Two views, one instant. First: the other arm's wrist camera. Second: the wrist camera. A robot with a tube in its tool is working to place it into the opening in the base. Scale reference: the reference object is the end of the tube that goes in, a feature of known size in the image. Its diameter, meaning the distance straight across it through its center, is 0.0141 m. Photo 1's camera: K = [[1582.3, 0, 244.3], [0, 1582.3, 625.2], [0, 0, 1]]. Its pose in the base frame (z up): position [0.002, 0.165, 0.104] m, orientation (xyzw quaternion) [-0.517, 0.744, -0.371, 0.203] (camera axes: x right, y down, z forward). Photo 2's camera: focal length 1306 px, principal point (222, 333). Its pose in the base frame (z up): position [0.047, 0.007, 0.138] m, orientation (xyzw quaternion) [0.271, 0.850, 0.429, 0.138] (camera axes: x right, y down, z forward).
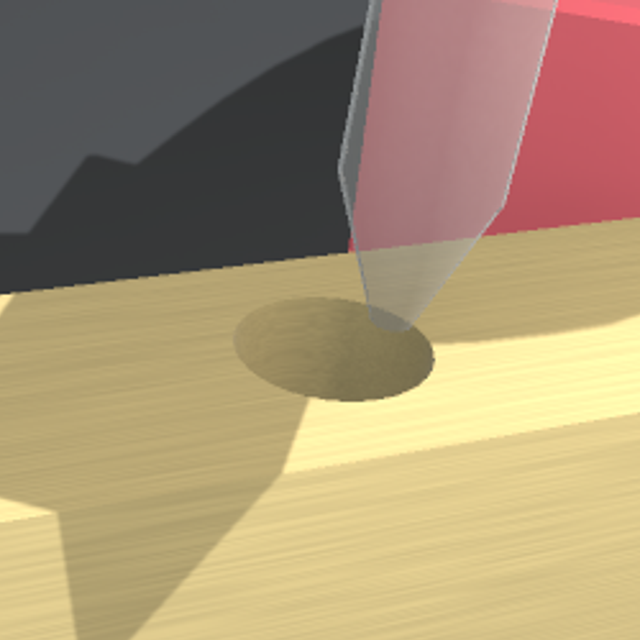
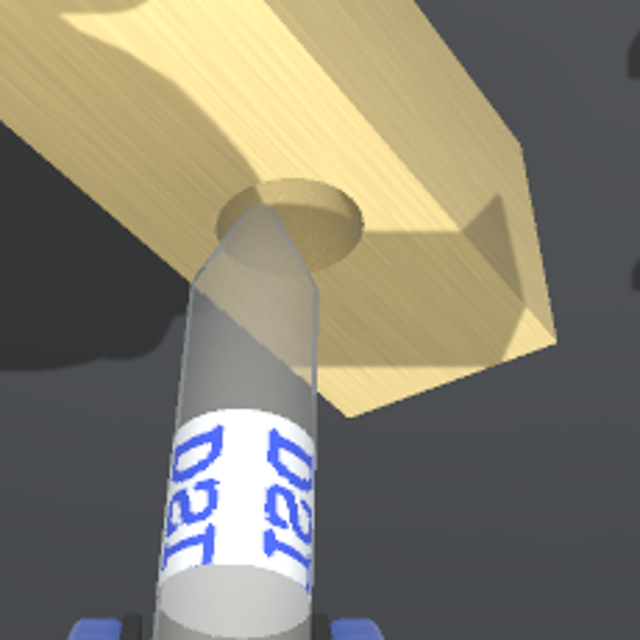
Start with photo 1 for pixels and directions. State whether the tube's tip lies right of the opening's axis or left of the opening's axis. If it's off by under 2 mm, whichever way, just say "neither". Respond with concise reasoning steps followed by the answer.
Tip at (390, 322), opening at (334, 347)
Gap along the axis ≈ 1.3 mm
Pushed straight in, it lands at (388, 335)
Its miss has a component of 52.2 px right
Scale that way ≈ 11.48 px/mm
Offset = 52.2 / 11.48 = 4.5 mm
=> Right
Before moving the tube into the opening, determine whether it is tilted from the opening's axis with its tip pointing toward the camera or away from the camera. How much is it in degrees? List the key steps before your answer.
If it were straight, the tube would be seen about 61° from end-on
It's seen about 65° from end-on
Its back end leans 65 - 61 = 4° away from the camera, so its tip points toward the camera
=> Toward, 4 degrees
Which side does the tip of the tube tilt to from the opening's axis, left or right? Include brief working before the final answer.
Tip at (390, 322)
20 mm back along its center line: (441, 96)
If it were straight, that would be at (426, 98)
The difference has a component of 15.3 px right
At about 12.6 px/mm, that's 15.3 / 12.6 = 1.2 mm
Its back end leans asin(1.2 / 20) = 3° that way, so its tip points left
=> Left
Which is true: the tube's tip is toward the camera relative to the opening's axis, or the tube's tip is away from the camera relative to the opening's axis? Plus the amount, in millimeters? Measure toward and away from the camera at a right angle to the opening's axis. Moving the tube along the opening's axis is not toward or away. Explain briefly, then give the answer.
Photo 1: tip at (390, 322), opening at (334, 347)
Photo 2: tip at (259, 213), opening at (289, 228)
Let g be the gap along the axis, d the offset away from photo 1's camera, and s the offset to the right in photo 1
s ≈ 4.6 mm
In photo 1 it looks 2.7 mm out along the axis: 0.87 g + 0.49 d - 0.01 s = 2.7
In photo 2 it looks -3.4 mm across the axis (right is positive): -1.0 d - 0.03 s = -3.4
Solving: g = 1.3 mm, d = 3.3 mm
=> Away, 3.3 mm
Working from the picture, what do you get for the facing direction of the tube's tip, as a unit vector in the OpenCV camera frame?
[-0.15, 0.79, 0.60]
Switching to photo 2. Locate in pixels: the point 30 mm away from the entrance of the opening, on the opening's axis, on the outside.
(297, 445)
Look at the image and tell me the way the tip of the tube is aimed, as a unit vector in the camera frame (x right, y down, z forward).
[0.07, -0.77, 0.64]
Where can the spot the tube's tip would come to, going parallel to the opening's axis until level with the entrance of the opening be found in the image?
(259, 204)
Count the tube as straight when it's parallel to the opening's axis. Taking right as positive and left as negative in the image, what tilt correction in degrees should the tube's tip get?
-3°
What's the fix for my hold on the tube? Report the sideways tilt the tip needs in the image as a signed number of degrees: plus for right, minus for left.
-3°
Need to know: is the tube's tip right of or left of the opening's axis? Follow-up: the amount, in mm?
Left, 3.5 mm
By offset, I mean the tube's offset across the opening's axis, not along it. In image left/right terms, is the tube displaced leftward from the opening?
Yes
